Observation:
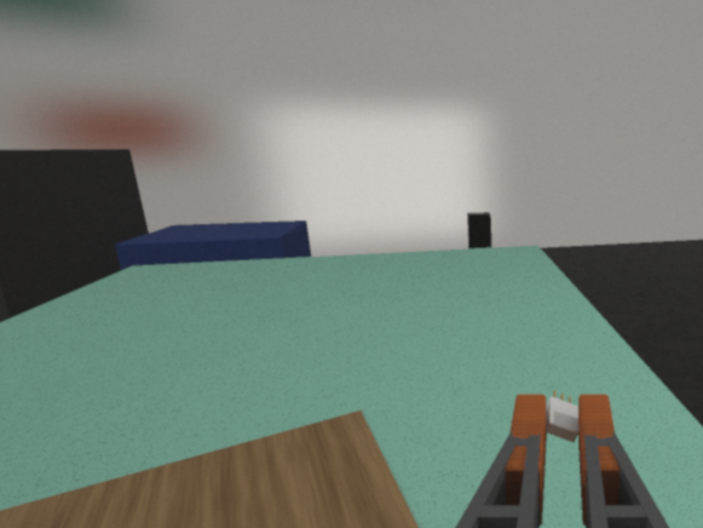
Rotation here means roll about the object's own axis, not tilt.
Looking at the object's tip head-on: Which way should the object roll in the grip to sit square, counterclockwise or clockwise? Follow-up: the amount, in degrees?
Clockwise, 23°
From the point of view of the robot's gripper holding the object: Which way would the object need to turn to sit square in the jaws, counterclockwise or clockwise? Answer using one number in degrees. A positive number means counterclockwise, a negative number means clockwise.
+23
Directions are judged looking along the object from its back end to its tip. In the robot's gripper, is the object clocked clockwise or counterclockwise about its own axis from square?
Clockwise
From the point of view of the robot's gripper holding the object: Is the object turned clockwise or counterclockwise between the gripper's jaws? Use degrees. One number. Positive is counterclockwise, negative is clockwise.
-23
